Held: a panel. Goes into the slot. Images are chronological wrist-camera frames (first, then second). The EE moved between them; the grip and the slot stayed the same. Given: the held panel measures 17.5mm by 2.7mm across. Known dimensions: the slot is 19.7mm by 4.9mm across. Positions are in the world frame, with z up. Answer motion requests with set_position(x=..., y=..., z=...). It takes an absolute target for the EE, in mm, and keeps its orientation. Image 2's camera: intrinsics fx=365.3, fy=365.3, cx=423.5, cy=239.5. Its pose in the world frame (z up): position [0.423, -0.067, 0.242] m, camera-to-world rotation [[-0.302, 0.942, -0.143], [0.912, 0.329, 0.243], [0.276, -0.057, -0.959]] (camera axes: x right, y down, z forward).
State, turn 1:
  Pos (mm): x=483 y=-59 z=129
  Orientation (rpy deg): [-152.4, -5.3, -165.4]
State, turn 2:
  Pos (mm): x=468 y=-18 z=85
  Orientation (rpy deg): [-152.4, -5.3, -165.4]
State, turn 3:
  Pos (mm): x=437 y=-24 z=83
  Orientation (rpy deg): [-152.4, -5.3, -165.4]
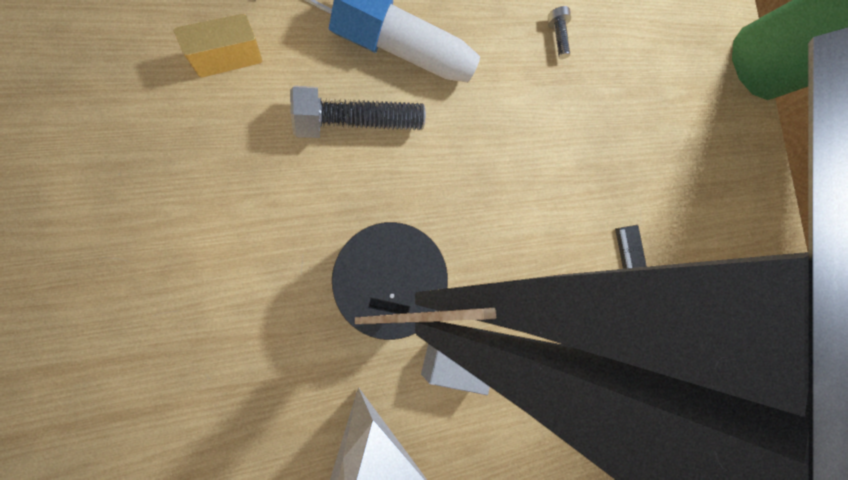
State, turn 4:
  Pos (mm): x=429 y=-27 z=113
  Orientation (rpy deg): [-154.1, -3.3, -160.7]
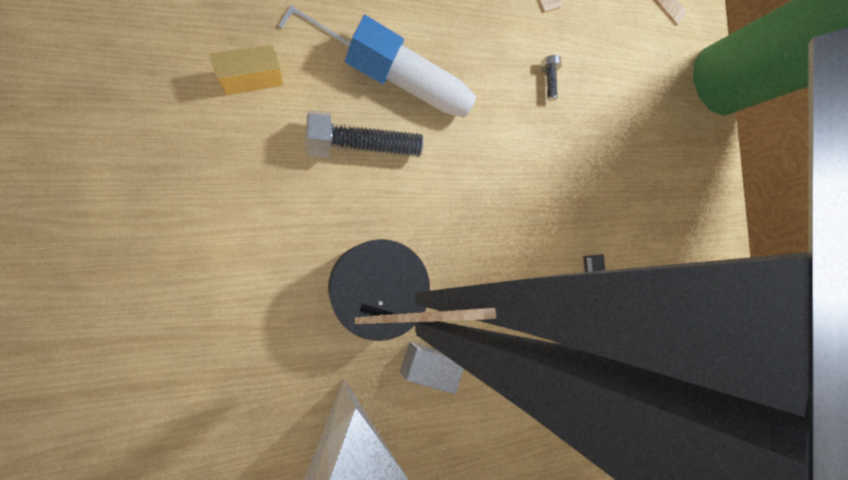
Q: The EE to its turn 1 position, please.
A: set_position(x=483, y=-59, z=129)
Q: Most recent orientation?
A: [-154.1, -3.3, -160.7]
